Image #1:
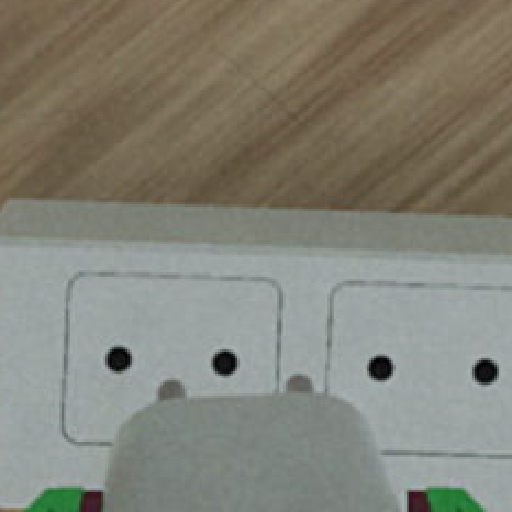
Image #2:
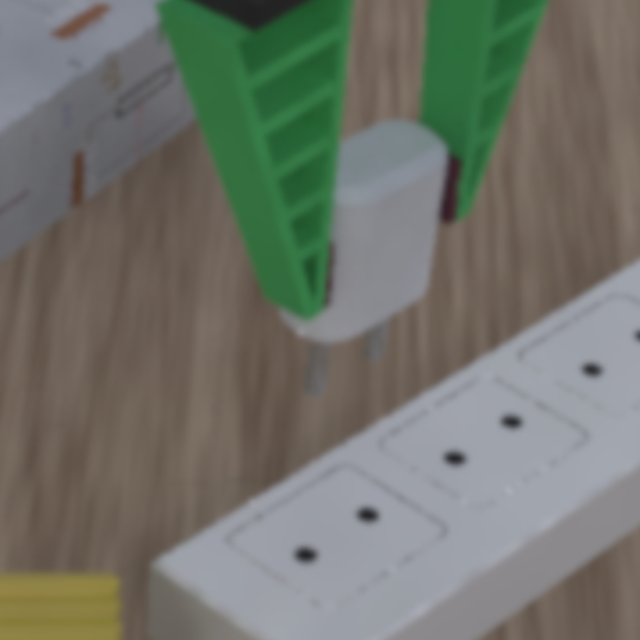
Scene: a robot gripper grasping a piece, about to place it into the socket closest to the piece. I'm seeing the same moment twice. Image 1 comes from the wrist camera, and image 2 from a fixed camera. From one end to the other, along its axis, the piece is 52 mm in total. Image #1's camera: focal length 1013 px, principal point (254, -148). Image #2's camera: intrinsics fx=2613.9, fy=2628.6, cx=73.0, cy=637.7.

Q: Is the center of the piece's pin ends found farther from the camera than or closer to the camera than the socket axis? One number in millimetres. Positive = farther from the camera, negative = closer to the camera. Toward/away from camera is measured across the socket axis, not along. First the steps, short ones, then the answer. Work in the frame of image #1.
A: Image #1: tip at (235, 389), socket at (171, 361)
Image #2: tip at (343, 374), socket at (337, 534)
Let g be the gap along the axis, d the offset away from image #1's camera, and s the offset to the right in image #1
s ≈ 10.5 mm
In image #1 it looks 2.9 mm out along the axis: 0.45 g + 0.89 d - 0.05 s = 2.9
In image #2 it looks 32.9 mm out along the axis: 0.76 g - 0.41 d + 0.5 s = 32.9
Solving: g = 30.2 mm, d = -11.4 mm
So: -11.4
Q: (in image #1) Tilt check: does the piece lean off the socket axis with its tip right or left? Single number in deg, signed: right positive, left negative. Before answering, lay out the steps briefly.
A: Tip at (235, 389)
20 mm back along its center line: (244, 470)
If it were straight, that would be at (236, 470)
The difference has a component of 8.2 px right
At about 7.69 px/mm, that's 8.2 / 7.69 = 1.1 mm
Its rear end leans asin(1.1 / 20) = 3° that way, so its tip points left
So: -3
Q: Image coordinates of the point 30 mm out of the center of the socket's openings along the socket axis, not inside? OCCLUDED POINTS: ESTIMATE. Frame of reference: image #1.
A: (160, 462)
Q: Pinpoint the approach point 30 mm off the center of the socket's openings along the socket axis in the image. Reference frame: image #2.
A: (348, 421)
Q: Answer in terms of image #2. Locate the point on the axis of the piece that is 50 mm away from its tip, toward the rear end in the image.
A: (372, 161)
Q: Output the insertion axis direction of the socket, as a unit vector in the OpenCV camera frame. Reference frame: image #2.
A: [-0.01, 0.73, 0.68]
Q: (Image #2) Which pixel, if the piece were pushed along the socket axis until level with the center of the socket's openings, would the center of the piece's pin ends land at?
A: (332, 487)
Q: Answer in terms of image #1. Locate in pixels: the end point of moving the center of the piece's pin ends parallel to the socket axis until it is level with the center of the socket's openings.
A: (234, 300)
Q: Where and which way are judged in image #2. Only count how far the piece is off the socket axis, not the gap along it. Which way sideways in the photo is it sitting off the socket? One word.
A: left
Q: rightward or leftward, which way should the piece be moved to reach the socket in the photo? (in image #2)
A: rightward
